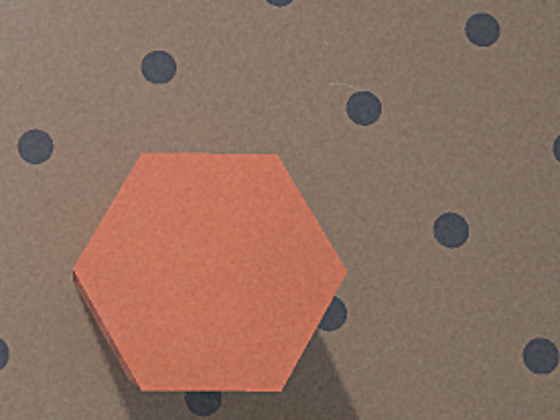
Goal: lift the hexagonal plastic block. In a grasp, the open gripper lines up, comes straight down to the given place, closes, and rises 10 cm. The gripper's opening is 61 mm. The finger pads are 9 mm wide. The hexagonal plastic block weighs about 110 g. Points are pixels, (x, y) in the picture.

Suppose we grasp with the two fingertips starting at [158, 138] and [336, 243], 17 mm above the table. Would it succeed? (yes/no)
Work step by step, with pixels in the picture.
Way in: clear.
The fingers overlap it by 21 mm from their tips.
They meet a corner or a slope.
That's too steep for friction to hold.
Answer: no
